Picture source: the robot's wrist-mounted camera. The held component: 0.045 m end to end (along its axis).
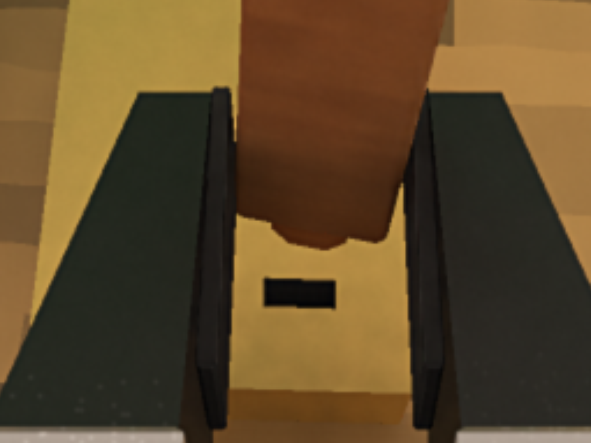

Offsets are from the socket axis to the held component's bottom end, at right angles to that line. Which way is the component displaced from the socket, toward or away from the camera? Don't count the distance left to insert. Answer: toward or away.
toward

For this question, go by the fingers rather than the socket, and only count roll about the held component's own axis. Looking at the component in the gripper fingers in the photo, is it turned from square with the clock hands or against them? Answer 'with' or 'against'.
with

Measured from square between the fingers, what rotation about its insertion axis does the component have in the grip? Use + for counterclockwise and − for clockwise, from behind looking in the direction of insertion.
-10°

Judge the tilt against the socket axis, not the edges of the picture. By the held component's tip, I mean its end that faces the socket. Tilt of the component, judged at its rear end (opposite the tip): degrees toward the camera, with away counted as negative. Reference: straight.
-2°

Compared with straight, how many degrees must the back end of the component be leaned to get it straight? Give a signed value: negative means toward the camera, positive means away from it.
-2°

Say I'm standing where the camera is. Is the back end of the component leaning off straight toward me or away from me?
Away

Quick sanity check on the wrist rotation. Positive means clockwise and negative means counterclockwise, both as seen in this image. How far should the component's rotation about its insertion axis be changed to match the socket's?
-10°

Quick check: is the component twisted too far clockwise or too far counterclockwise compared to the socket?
clockwise
